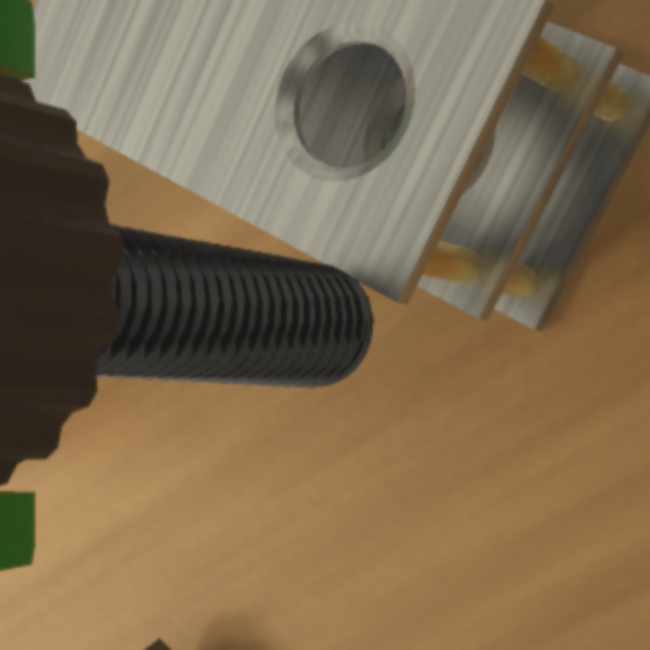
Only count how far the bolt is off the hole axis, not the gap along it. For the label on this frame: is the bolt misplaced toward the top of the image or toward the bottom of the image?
Bottom

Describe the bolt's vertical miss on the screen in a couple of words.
Too far down
